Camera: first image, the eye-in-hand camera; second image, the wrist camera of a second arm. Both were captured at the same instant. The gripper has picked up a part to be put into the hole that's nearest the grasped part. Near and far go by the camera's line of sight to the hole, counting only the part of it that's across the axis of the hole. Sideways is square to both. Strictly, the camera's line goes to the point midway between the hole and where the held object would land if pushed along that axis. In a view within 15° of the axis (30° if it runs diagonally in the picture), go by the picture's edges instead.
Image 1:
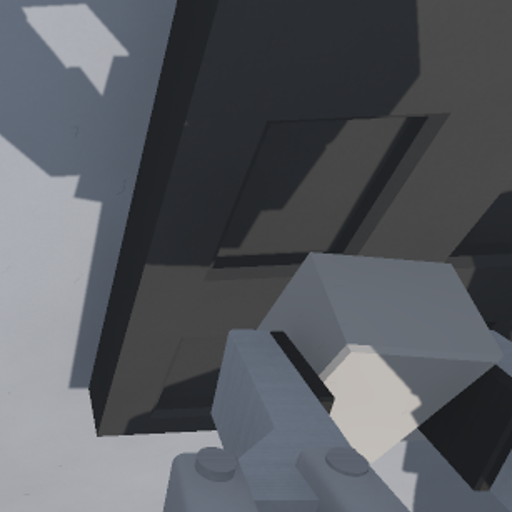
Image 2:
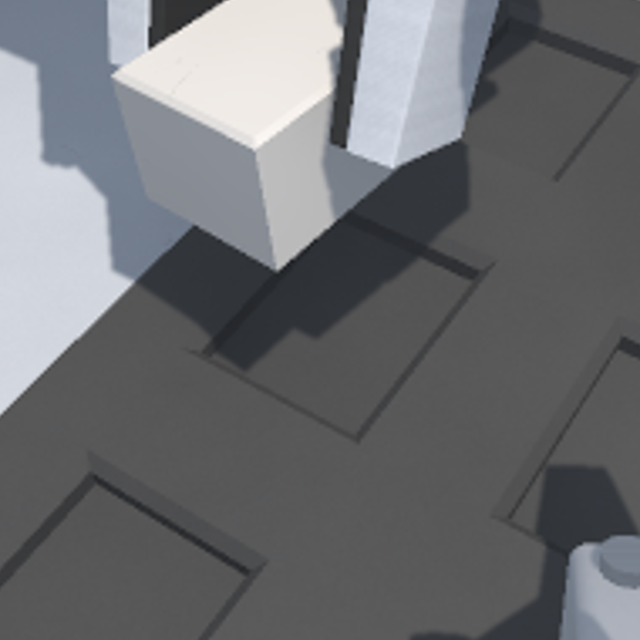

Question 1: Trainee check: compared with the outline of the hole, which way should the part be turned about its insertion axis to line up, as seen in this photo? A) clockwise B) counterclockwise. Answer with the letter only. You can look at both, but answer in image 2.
B
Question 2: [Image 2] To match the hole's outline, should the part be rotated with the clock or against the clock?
against
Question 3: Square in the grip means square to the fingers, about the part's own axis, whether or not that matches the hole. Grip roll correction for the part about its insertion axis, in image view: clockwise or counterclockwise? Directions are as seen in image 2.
counterclockwise
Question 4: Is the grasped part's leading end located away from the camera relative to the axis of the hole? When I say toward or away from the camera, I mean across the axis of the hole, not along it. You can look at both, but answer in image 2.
Yes
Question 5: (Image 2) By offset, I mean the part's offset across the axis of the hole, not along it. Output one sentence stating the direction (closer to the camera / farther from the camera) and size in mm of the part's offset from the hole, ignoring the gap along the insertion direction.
The part is 2 mm farther from the camera.
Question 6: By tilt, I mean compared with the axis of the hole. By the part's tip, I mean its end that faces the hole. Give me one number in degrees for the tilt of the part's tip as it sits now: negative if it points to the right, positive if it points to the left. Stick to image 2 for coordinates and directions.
-2°
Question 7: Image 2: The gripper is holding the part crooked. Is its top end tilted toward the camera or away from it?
away
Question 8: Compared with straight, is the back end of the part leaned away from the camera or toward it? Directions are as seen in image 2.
Away from the camera
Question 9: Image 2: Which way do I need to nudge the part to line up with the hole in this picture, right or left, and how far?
Right, 6 mm
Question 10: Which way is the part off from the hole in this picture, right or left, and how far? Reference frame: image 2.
Left, 6 mm
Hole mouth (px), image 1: [311, 207]
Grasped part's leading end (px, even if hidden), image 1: [326, 319]
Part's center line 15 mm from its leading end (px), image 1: [352, 387]
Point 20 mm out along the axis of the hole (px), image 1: [347, 281]
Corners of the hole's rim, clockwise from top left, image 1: [274, 130], [434, 122], [340, 268], [214, 275]
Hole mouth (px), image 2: [344, 302]
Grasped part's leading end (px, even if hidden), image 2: [295, 170]
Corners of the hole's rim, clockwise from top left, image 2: [336, 196], [481, 262], [354, 428], [198, 344]
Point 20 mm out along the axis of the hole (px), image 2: [339, 213]
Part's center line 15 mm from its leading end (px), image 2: [281, 76]
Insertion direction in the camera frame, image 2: [0.00, 0.56, 0.83]
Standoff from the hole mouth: 27 mm
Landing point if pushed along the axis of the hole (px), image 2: [307, 297]
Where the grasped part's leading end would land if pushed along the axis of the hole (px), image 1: [279, 217]
